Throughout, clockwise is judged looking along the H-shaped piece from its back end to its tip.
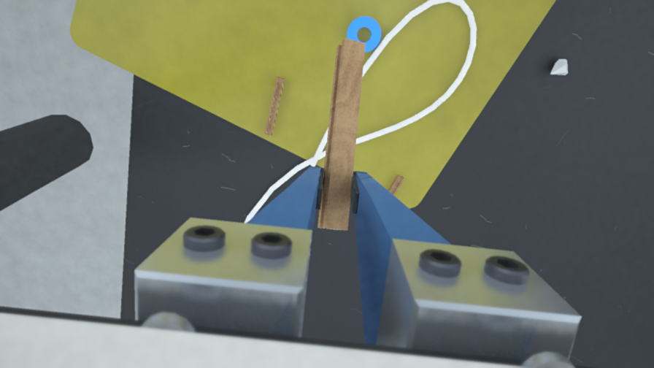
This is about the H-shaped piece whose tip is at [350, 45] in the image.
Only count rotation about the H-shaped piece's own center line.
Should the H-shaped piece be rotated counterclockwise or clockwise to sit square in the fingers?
Counterclockwise
